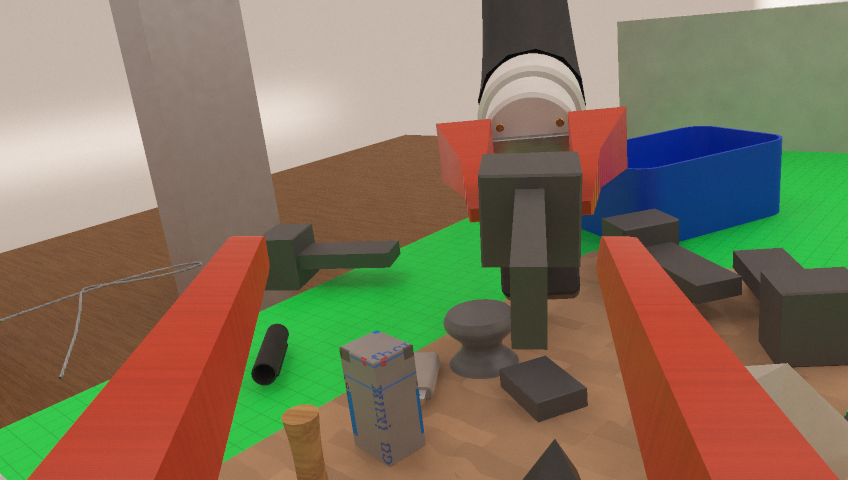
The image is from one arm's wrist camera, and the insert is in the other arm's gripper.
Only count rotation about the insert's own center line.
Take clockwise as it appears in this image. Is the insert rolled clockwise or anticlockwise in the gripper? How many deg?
clockwise, 3 degrees
